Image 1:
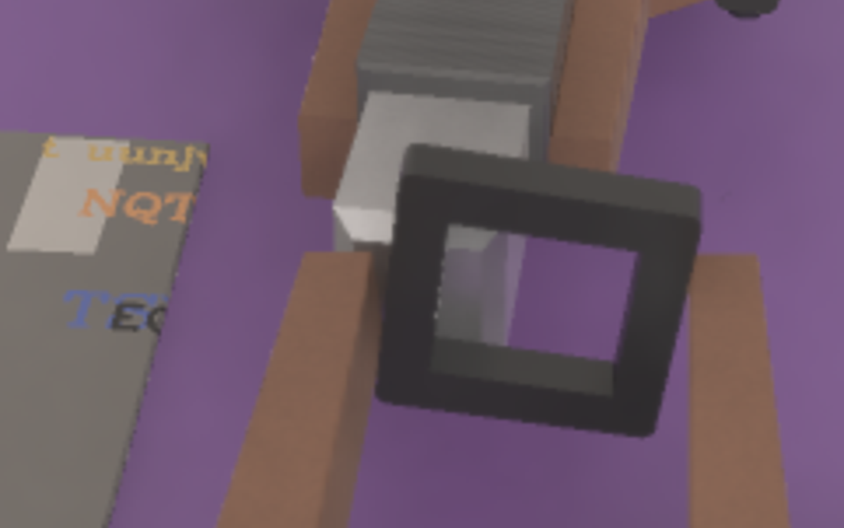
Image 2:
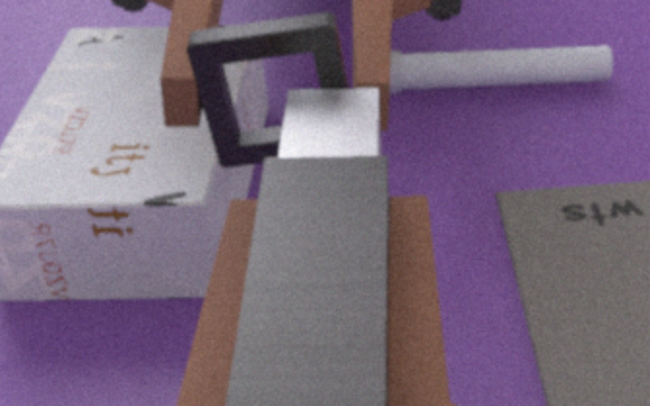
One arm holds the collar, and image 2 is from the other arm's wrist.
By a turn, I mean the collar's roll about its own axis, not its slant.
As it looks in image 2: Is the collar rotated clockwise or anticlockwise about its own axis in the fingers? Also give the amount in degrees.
anticlockwise, 10°
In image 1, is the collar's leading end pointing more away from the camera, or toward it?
away
